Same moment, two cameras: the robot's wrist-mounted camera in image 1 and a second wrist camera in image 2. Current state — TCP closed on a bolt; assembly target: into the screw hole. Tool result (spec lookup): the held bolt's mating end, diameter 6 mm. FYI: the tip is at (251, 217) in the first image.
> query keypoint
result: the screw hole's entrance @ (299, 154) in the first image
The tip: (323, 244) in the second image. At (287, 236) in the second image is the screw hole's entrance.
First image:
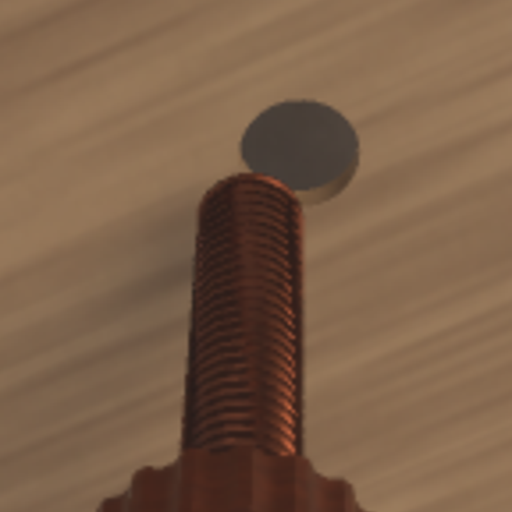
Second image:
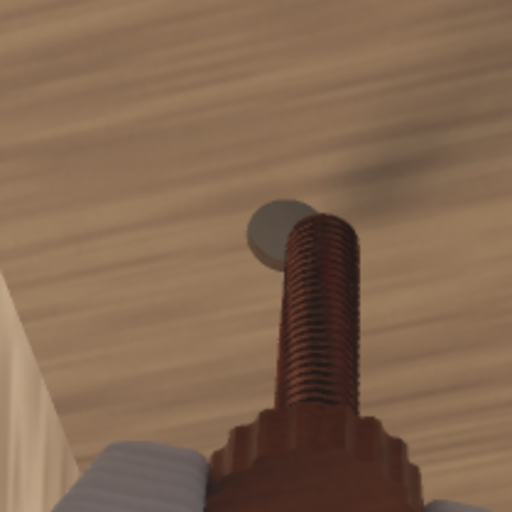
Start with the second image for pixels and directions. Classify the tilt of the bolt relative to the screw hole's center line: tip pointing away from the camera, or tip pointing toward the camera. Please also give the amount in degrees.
0°

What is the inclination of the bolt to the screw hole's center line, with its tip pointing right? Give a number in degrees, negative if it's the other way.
-3

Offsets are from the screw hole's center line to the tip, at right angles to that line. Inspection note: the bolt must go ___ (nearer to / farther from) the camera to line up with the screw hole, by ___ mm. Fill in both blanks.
Farther from, 2 mm

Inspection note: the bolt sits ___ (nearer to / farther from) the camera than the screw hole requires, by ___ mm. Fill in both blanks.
Nearer to, 2 mm

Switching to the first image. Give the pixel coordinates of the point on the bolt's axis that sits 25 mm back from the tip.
(241, 465)

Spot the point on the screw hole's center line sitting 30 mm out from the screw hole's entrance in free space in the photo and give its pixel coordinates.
(325, 443)

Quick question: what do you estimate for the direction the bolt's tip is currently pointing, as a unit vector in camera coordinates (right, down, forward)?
[-0.02, -0.54, 0.84]

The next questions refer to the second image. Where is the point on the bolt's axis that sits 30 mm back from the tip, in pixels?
(314, 457)

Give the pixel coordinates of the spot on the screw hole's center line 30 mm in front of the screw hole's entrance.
(253, 438)

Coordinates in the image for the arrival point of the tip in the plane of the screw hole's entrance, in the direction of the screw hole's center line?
(326, 222)

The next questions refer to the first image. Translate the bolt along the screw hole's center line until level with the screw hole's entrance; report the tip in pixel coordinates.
(249, 185)

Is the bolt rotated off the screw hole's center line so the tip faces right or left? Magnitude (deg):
right, 3°

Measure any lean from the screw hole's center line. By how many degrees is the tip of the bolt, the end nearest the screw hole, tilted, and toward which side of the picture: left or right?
3° to the right

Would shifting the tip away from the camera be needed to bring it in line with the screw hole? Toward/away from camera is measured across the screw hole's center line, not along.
no

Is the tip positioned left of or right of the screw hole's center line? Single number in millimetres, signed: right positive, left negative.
-3

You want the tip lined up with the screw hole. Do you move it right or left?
right
